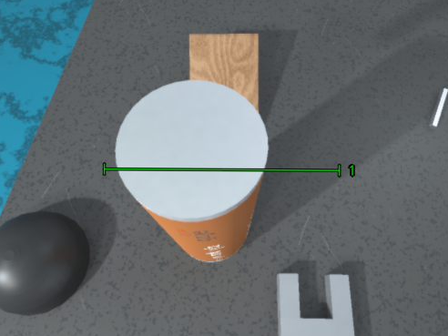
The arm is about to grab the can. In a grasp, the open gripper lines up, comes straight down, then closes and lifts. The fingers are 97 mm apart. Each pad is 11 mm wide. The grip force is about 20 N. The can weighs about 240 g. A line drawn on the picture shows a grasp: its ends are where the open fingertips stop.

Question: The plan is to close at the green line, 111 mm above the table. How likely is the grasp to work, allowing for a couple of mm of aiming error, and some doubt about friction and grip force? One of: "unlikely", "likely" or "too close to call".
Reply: likely
